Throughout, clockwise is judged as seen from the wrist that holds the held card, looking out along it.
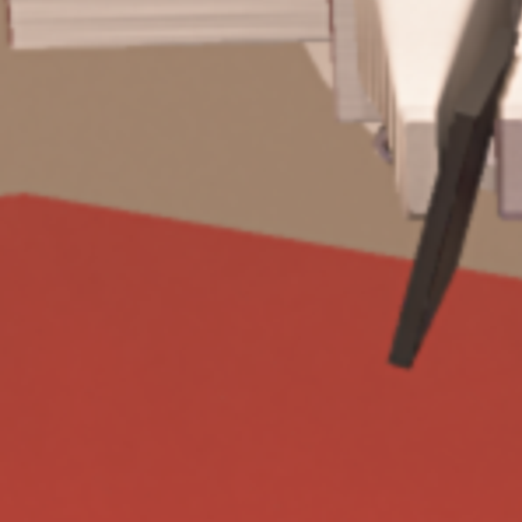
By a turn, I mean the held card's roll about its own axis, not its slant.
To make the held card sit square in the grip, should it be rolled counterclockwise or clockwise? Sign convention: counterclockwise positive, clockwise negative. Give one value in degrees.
-17
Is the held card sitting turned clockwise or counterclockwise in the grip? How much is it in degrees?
17 degrees counterclockwise
